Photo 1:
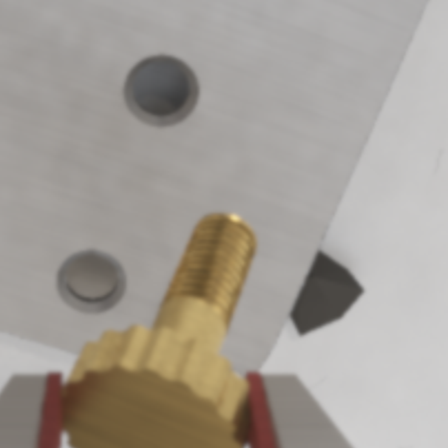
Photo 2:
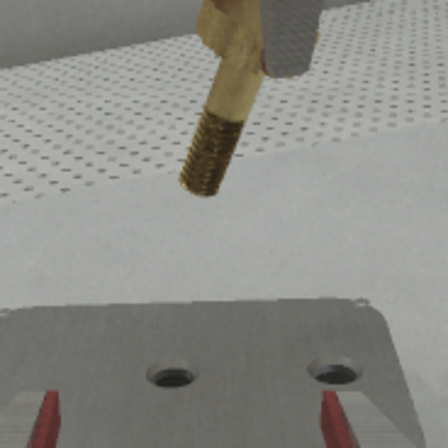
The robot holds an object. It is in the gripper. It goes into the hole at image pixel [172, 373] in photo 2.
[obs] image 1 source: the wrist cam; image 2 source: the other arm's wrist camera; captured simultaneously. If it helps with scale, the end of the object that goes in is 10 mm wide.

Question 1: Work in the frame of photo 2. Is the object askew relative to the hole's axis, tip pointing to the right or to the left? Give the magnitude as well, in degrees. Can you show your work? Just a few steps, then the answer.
Tip at (197, 185)
30 mm back along its center line: (245, 61)
If it were straight, that would be at (191, 43)
The difference has a component of 51.6 px to the right
At about 4.84 px/mm, that's 51.6 / 4.84 = 10.7 mm
Its back end leans asin(10.7 / 30) = 21° that way, so its tip points to the left
Answer: Left, 21°
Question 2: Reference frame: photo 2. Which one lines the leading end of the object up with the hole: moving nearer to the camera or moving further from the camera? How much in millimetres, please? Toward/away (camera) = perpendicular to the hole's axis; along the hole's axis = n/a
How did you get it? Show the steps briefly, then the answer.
Photo 2: tip at (197, 185), hole at (172, 373)
Photo 1: tip at (226, 237), hole at (161, 91)
Let g be the gap along the axis, d the offset away from photo 2's camera, and s the offset to the right in photo 2
s ≈ 8.5 mm
In photo 2 it looks 42.4 mm out along the axis: 0.85 g + 0.52 d - 0.01 s = 42.4
In photo 1 it looks 7.5 mm across the axis (right is positive): 0.93 d - 0.36 s = 7.5
Solving: g = 43.0 mm, d = 11.4 mm
Answer: Nearer, 11.4 mm
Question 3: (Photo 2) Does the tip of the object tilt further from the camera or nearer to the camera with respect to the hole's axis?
Further
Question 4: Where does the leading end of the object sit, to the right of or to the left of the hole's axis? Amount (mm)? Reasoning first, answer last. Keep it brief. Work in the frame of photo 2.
Tip at (197, 185), hole at (172, 373)
Gap along the axis ≈ 42.9 mm
Pushed straight in, it lands at (204, 348)
Its miss has a component of 33.2 px to the right
Scale that way ≈ 3.93 px/mm
Offset = 33.2 / 3.93 = 8.4 mm
Answer: Right, 8.4 mm
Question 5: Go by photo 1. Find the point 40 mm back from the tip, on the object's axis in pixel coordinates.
(147, 435)
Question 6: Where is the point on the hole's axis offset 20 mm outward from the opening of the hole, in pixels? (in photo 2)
(167, 300)
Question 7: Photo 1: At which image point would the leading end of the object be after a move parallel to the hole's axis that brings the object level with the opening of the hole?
(208, 150)
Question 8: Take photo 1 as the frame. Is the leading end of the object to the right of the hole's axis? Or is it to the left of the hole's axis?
Right
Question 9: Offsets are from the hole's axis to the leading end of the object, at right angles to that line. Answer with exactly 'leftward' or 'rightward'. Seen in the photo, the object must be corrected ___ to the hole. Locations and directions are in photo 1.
leftward
